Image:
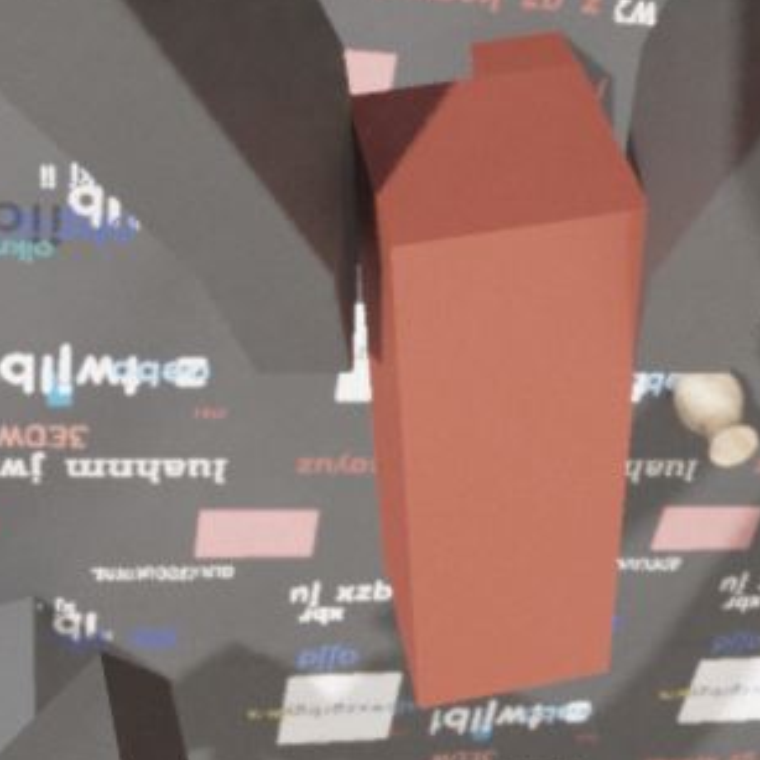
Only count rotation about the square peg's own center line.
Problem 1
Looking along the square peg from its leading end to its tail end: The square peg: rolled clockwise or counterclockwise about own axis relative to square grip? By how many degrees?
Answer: 13.3° clockwise
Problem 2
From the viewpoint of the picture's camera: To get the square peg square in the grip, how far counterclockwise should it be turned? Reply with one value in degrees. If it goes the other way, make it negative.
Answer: -13.3
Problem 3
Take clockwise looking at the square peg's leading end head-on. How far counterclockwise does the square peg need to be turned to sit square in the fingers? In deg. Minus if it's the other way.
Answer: 13.3
